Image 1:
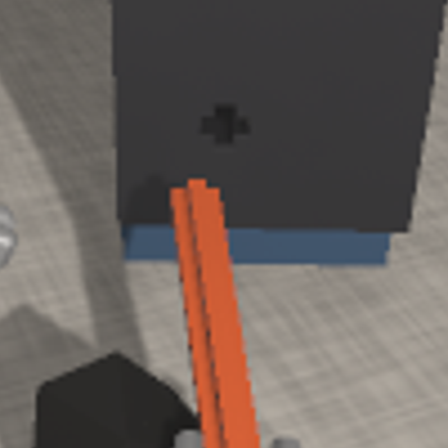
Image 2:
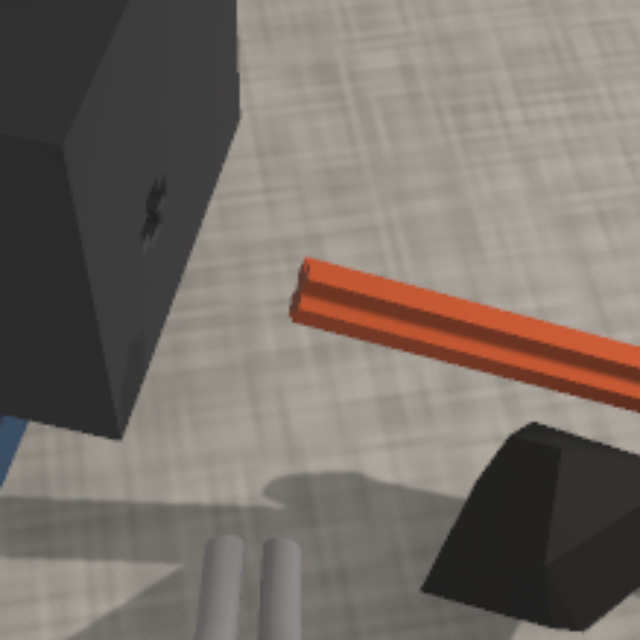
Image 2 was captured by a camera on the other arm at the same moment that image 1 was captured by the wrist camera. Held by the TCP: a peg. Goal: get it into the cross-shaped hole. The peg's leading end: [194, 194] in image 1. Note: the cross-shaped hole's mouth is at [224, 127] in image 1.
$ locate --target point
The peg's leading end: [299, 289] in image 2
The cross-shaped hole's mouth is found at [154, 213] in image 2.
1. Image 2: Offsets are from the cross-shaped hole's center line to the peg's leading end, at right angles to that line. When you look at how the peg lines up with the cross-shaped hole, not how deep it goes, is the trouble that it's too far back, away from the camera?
No
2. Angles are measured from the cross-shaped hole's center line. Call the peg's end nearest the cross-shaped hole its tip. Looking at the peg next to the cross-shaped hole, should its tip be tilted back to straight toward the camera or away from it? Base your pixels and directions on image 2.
Its tip should be tilted back away from the camera.
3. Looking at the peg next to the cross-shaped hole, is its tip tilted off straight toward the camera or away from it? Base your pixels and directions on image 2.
Its tip is tilted off toward the camera.
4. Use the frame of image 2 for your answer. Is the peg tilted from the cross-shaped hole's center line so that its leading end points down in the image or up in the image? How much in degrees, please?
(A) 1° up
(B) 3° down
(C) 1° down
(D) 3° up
D
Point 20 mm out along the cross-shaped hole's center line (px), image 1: [225, 177]
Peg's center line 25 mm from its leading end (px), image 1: [209, 296]
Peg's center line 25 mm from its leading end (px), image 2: [464, 333]
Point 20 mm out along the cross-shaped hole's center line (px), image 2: [288, 241]
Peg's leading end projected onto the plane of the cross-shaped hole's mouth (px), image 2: [142, 256]
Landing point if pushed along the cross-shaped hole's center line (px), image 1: [195, 135]
